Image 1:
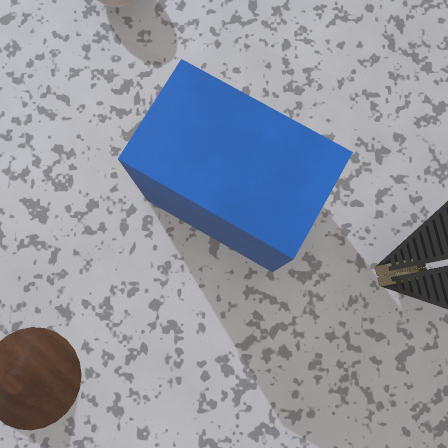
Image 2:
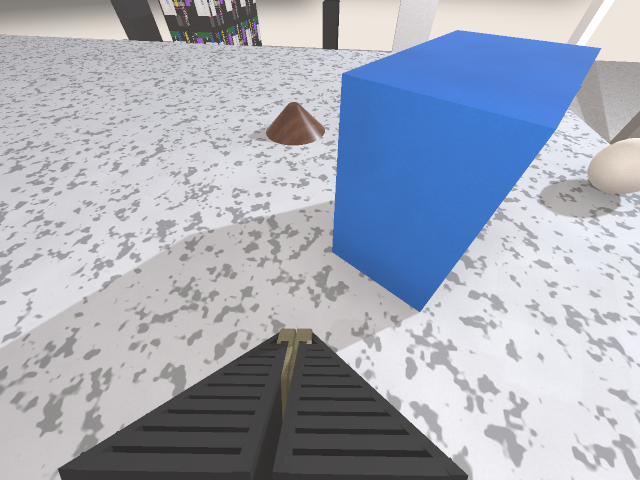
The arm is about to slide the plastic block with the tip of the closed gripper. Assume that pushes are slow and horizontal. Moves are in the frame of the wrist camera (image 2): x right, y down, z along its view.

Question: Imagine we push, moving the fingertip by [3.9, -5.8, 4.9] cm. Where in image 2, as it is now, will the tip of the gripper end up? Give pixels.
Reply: [368, 218]

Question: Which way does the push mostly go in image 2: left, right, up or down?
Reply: up

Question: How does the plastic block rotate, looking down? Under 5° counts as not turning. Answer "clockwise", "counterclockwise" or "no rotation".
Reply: clockwise

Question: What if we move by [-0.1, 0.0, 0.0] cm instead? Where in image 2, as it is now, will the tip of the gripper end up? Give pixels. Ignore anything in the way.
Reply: [295, 350]

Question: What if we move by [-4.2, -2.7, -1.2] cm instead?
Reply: [176, 289]
